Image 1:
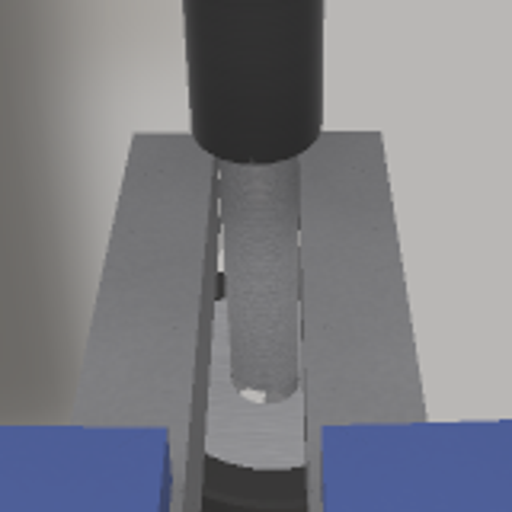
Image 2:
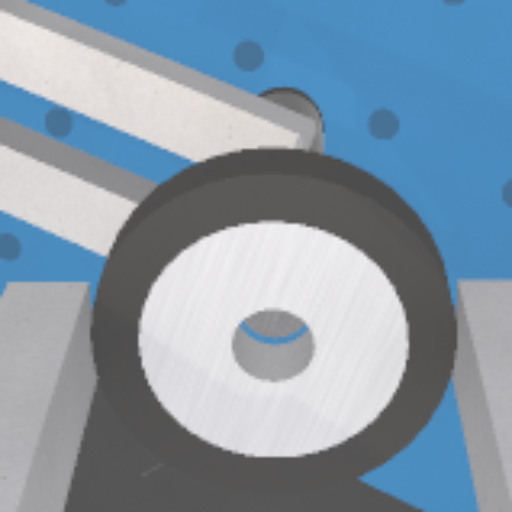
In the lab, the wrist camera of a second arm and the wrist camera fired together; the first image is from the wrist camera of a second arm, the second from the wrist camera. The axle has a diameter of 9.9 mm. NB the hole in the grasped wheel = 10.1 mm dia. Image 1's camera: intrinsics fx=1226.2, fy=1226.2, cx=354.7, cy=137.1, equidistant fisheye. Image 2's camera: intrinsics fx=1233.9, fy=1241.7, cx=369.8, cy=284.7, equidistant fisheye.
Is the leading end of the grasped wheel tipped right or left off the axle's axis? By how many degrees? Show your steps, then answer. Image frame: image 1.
Leading end at x=265, y=376
10 mm back along its center line: x=260, y=416
If it were straight, that would be at x=267, y=418
The difference has a component of 6.8 px left
At about 6.57 px/mm, that's 6.8 / 6.57 = 1.0 mm
Its rear end leans asin(1.0 / 10) = 6° that way, so its leading end points right
=> Right, 6°
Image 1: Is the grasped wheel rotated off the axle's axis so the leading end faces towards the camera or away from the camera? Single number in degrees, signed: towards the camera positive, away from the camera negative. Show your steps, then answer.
Leading end at x=265, y=376
10 mm back along its center line: x=260, y=416
If it were straight, that would be at x=267, y=418
The difference has a component of 1.8 px away from the camera
At about 5.11 px/mm, that's 1.8 / 5.11 = 0.4 mm
Its rear end leans asin(0.4 / 10) = 2° that way, so its leading end points towards the camera
=> 2
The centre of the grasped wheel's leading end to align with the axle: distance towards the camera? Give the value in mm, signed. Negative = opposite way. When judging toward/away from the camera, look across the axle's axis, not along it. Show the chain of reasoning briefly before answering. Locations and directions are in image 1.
Image 1: leading end at x=265, y=376, axle at x=265, y=365
Image 2: leading end at x=274, y=310, axle at x=275, y=302
Let g be the gap along the axis, d the offset away from image 1's camera, and s the offset to the right in image 1
s ≈ 0.0 mm
In image 1 it looks 1.6 mm out along the axis: 0.65 g - 0.76 d = 1.6
In image 2 it looks 0.0 mm across the axis (right is positive): 0.94 d + 0.34 s = 0.0
Solving: g = 2.5 mm, d = 0.0 mm
=> 0.0
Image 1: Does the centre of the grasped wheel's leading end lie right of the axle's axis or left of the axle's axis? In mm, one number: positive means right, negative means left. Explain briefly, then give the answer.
Leading end at x=265, y=376, axle at x=265, y=365
Gap along the axis ≈ 2.5 mm
Pushed straight on, it lands at x=265, y=365
Its miss has a component of 0.1 px left
Scale that way ≈ 6.91 px/mm
Offset = 0.1 / 6.91 = 0.0 mm
=> 0.0
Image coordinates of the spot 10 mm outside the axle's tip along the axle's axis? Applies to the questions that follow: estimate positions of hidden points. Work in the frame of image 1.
x=266, y=408
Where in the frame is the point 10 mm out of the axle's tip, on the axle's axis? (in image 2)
x=274, y=333
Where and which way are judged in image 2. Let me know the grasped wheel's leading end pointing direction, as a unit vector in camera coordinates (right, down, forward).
[-0.05, -0.46, 0.89]
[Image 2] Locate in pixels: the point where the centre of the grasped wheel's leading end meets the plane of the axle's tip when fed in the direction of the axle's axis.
x=275, y=302
